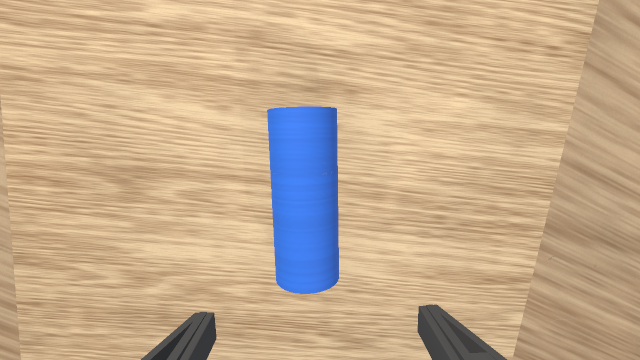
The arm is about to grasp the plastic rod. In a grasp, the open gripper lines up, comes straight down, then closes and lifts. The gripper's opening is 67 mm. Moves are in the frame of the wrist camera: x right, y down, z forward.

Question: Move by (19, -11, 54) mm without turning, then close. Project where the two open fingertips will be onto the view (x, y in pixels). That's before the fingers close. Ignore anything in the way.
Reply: (290, 250) and (419, 246)

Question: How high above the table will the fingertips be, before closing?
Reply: 21 mm

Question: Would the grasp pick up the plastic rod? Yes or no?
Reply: No

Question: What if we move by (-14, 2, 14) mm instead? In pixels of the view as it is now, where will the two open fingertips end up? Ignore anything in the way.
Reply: (191, 311) and (368, 305)

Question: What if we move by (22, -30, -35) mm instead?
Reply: (259, 265) and (574, 256)

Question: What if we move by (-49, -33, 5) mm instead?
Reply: (80, 222) and (274, 217)

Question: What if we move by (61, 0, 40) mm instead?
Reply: (376, 282) and (517, 277)
